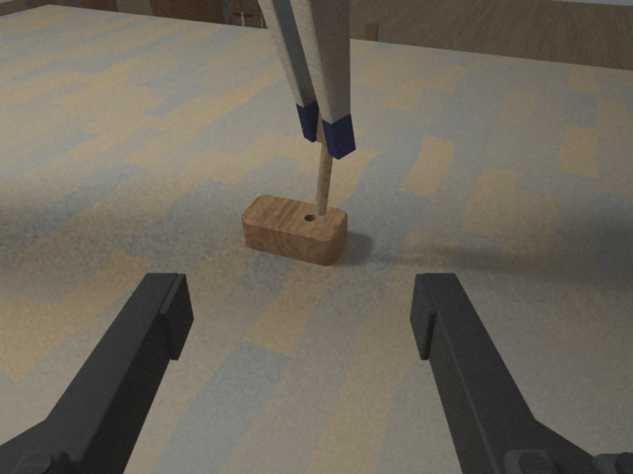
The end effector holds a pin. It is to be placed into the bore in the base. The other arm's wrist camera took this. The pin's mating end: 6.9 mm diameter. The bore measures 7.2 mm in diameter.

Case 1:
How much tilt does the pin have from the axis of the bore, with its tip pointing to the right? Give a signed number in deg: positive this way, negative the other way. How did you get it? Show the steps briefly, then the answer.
Tip at (320, 212)
30 mm back along its center line: (325, 169)
If it were straight, that would be at (319, 167)
The difference has a component of 5.5 px to the right
At about 1.83 px/mm, that's 5.5 / 1.83 = 3.0 mm
Its top leans asin(3.0 / 30) = 6° that way, so its tip points to the left
Final answer: -6
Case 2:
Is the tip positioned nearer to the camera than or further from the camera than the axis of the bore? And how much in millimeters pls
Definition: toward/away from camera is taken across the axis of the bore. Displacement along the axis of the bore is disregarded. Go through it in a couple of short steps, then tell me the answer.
Tip at (320, 212), bore at (310, 218)
Gap along the axis ≈ 11.9 mm
Pushed straight in, it lands at (320, 227)
Its miss has a component of 10.0 px nearer to the camera
Scale that way ≈ 0.98 px/mm
Offset = 10.0 / 0.98 = 10.2 mm
Final answer: 10.2 mm nearer
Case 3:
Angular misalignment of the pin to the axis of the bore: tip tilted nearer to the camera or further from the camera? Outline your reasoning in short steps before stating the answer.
Tip at (320, 212)
30 mm back along its center line: (325, 169)
If it were straight, that would be at (319, 167)
The difference has a component of 1.6 px nearer to the camera
At about 0.94 px/mm, that's 1.6 / 0.94 = 1.7 mm
Its top leans asin(1.7 / 30) = 3° that way, so its tip points further from the camera
Final answer: Further
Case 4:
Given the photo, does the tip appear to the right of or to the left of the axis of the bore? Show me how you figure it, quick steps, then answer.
Tip at (320, 212), bore at (310, 218)
Gap along the axis ≈ 11.9 mm
Pushed straight in, it lands at (320, 227)
Its miss has a component of 10.4 px to the right
Scale that way ≈ 1.61 px/mm
Offset = 10.4 / 1.61 = 6.5 mm
Final answer: Right
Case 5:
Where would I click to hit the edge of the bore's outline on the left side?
(304, 218)
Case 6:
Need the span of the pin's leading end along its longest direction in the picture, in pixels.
12
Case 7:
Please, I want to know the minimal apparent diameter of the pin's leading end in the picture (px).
7
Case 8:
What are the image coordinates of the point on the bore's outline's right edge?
(315, 217)
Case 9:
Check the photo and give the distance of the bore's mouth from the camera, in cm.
27.2 cm
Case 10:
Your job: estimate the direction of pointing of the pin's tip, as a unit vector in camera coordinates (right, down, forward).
[-0.09, 0.73, 0.68]
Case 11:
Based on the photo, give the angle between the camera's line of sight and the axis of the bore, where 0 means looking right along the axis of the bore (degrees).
53
